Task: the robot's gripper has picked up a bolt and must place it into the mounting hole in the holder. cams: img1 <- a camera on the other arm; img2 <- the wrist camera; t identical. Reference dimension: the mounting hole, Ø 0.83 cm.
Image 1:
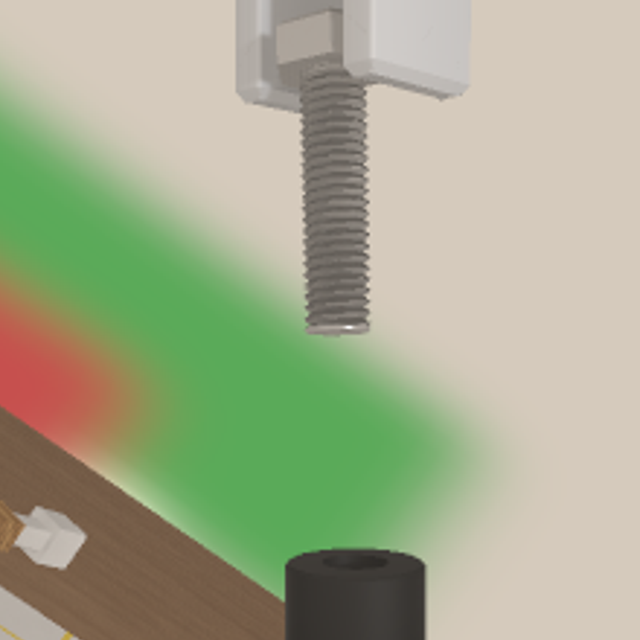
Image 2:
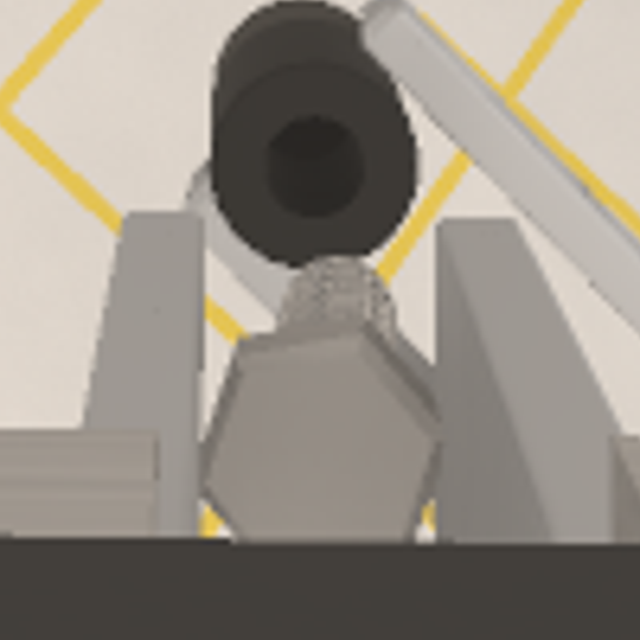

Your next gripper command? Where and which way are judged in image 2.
Swing the bolt's back end 4 degrees to the right and 3 degrees toward the bottom of the picture, pivoting on its tip. Shift the bolt 1 mm to the left and 4 mm toward the top of the picture. Then guide it straight in.
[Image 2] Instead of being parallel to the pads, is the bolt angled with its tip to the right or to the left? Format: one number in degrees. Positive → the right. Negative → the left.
4
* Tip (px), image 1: (337,332)
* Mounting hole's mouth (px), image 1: (355,561)
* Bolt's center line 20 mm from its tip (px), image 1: (334,161)
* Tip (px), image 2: (338,312)
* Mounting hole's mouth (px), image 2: (314,167)
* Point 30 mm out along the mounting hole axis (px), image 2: (330,266)
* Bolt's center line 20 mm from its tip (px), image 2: (328,388)
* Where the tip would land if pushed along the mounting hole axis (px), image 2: (322,213)
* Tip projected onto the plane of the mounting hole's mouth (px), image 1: (338,567)
